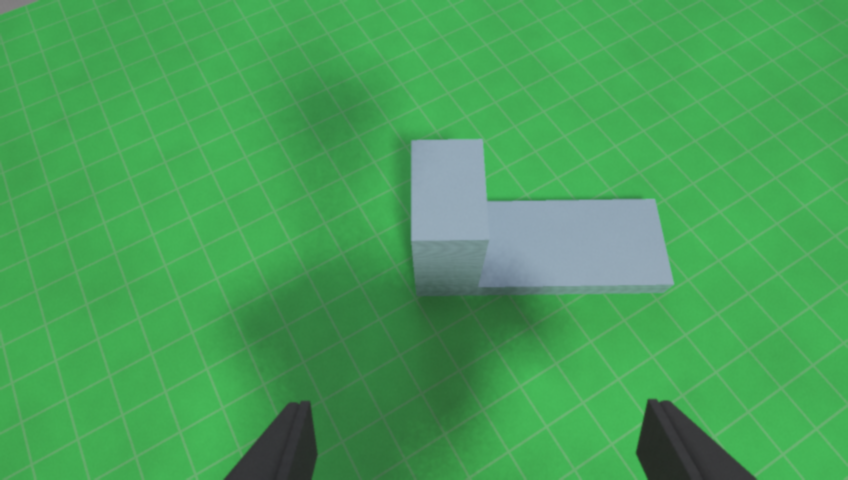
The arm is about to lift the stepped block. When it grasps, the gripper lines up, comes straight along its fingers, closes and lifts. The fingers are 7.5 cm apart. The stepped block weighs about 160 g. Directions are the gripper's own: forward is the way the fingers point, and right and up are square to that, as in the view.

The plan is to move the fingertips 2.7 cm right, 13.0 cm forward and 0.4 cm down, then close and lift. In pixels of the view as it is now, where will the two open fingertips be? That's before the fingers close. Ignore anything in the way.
(430, 221) and (593, 219)

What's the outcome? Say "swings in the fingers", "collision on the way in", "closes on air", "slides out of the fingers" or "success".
collision on the way in
